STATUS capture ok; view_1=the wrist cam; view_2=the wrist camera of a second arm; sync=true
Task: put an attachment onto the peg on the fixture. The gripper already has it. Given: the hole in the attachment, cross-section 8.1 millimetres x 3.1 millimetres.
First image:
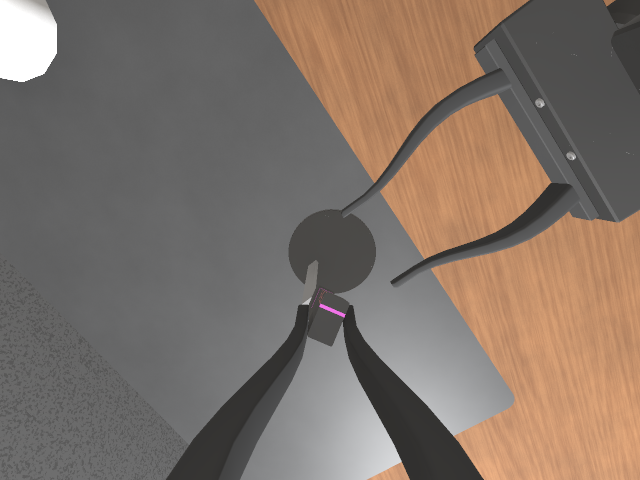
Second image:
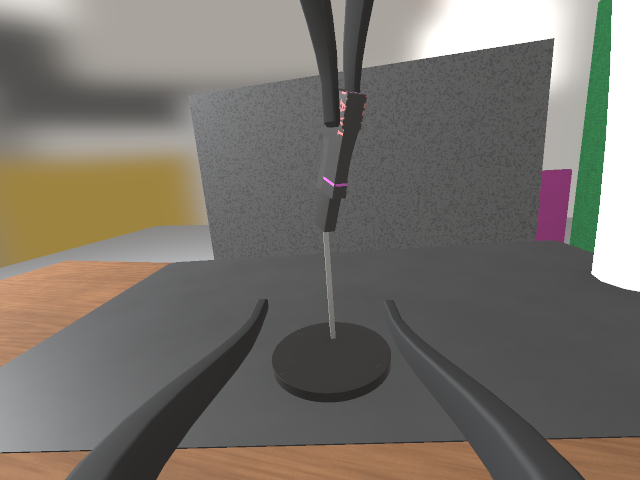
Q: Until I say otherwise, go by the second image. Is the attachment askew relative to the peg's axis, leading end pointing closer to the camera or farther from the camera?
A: farther
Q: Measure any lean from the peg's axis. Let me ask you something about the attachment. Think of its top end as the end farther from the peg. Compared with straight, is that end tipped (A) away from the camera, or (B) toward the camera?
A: B
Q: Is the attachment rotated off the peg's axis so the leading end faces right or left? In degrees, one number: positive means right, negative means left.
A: -12
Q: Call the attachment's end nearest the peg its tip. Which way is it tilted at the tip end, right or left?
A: left
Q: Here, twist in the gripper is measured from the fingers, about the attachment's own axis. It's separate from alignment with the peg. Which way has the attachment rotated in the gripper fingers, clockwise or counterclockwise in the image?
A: Clockwise
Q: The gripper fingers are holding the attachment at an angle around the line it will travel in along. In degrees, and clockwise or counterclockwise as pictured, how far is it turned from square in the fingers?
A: 23 degrees, clockwise
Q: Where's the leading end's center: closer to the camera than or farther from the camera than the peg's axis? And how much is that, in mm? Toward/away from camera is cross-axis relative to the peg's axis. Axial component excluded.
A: closer, 6.7 mm
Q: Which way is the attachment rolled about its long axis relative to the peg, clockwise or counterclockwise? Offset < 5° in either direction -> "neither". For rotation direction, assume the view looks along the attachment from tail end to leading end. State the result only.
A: counterclockwise
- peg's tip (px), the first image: (307, 302)
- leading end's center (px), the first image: (317, 299)
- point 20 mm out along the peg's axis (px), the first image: (305, 319)
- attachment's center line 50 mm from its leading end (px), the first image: (324, 312)
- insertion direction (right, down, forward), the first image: [0.03, -0.27, 0.96]
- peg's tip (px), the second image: (325, 231)
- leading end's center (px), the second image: (324, 226)
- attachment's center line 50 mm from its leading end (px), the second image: (340, 133)
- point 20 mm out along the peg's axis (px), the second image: (323, 196)
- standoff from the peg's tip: 4.0 mm
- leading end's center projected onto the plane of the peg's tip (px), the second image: (325, 233)
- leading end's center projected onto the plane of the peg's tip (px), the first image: (317, 296)
